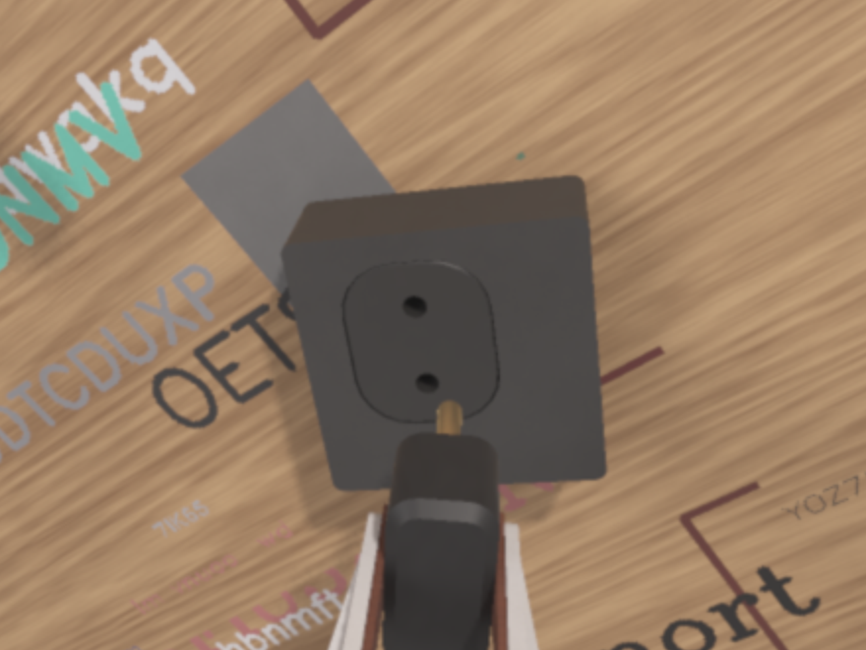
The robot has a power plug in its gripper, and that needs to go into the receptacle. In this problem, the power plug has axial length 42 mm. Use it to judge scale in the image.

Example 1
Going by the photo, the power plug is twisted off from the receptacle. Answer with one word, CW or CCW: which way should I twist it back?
CCW

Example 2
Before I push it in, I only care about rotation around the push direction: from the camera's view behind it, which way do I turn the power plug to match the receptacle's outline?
Counterclockwise

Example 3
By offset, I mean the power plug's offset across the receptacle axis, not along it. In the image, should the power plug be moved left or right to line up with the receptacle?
Left

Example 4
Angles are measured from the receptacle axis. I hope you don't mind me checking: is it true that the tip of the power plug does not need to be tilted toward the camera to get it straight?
No

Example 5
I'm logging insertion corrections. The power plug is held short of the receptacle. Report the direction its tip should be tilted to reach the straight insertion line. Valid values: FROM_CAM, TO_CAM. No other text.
TO_CAM

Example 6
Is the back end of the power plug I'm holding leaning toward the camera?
Yes.

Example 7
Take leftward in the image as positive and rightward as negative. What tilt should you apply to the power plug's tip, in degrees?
-2°

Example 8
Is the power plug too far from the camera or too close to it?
Too far from the camera, by 6 mm.

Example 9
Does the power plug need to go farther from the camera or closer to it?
Closer to the camera, by 6 mm.
